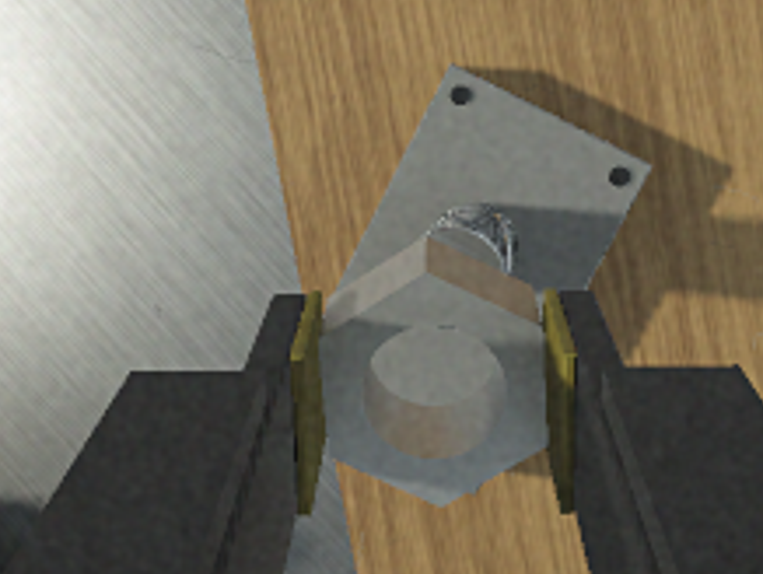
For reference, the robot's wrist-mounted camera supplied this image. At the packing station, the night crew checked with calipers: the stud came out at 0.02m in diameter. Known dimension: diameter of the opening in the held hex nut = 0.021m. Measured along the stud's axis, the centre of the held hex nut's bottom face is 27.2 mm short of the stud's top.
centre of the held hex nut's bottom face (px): (433, 346)
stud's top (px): (454, 278)
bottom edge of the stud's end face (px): (454, 327)
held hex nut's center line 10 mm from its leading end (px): (433, 372)
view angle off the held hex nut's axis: 23.3°
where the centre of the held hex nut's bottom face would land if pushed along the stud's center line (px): (450, 313)
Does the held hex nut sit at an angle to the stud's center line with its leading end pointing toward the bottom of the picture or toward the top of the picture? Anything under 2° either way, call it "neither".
up
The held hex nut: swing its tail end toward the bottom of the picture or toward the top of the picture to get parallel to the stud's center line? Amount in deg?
10.8° up
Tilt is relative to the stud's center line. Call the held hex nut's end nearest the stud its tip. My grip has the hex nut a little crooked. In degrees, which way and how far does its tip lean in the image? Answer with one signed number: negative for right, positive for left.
6.6°
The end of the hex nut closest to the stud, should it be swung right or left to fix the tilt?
It should be swung right.
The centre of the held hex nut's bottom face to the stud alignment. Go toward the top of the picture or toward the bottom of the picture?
up
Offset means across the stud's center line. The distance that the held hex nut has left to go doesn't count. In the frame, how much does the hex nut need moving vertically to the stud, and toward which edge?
7 mm, toward the top edge
